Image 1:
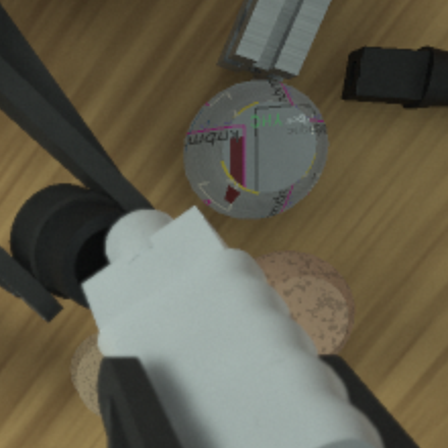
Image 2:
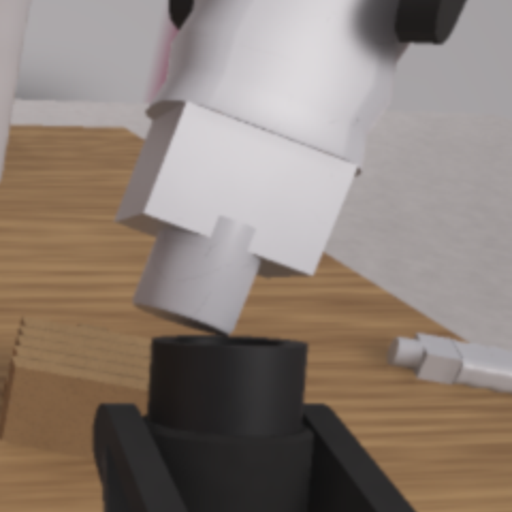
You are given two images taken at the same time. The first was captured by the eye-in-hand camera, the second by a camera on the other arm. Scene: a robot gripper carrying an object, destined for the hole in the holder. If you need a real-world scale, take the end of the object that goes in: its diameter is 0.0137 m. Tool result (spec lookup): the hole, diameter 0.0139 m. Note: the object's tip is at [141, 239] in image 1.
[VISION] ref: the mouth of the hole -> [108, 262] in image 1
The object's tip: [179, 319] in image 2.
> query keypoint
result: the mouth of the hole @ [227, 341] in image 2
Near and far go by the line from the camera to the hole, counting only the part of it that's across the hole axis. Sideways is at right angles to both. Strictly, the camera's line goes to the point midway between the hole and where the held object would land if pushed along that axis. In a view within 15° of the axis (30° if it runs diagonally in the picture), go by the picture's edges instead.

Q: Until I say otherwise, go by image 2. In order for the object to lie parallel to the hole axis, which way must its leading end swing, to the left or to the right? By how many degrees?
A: right, 17°

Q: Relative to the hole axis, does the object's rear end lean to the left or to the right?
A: right

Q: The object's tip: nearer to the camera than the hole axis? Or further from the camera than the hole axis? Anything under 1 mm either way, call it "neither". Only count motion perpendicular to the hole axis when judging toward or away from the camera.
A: nearer

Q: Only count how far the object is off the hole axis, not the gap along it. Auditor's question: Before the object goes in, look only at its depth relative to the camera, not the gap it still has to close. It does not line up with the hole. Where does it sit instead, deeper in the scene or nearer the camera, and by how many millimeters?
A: Nearer the camera, 2.8 mm

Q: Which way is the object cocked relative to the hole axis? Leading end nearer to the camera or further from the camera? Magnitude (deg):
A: nearer, 10°

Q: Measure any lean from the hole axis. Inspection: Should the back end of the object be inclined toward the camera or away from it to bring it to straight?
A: The back end should be inclined 10° toward the camera.
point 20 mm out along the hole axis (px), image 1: [163, 292]
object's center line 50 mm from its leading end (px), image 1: [231, 413]
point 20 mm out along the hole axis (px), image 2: [237, 191]
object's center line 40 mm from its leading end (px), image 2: [294, 30]
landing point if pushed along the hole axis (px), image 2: [178, 341]
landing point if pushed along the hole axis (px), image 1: [133, 236]

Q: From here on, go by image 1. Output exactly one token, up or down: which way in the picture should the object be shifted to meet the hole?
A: down
